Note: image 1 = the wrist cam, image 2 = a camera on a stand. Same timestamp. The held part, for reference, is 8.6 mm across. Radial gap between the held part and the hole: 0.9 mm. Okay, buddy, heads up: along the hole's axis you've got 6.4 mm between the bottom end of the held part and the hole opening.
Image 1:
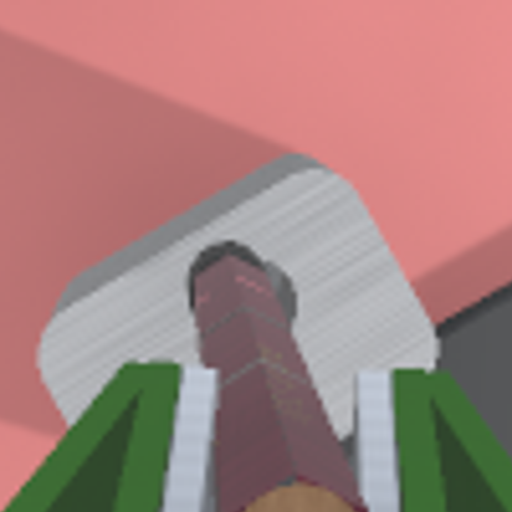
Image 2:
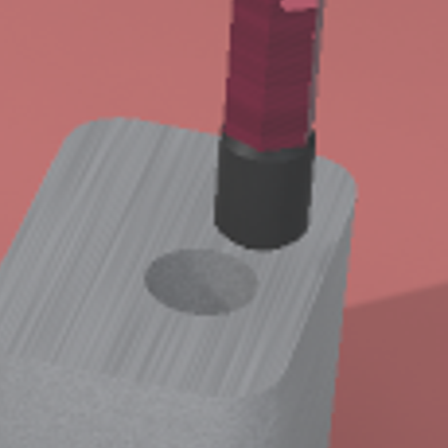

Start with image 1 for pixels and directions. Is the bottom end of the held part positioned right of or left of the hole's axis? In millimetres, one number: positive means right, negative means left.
-3.1
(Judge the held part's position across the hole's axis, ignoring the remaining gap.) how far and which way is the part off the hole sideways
3.1 mm left
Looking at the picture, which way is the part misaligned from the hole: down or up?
Up
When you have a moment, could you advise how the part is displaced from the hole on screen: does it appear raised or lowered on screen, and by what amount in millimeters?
Raised, 3.8 mm
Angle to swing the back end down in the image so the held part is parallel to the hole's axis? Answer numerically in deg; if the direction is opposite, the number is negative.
-1
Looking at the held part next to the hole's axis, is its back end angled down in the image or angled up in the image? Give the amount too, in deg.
down, 1 deg
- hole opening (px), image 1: [251, 305]
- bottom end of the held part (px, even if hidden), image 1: [226, 280]
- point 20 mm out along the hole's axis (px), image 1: [261, 336]
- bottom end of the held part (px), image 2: [260, 229]
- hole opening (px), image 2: [201, 281]
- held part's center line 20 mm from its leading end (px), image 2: [275, 43]
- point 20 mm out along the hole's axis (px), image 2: [217, 99]
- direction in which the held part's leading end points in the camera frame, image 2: [-0.02, 0.82, 0.57]
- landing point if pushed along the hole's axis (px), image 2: [254, 287]
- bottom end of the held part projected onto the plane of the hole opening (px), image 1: [224, 272]
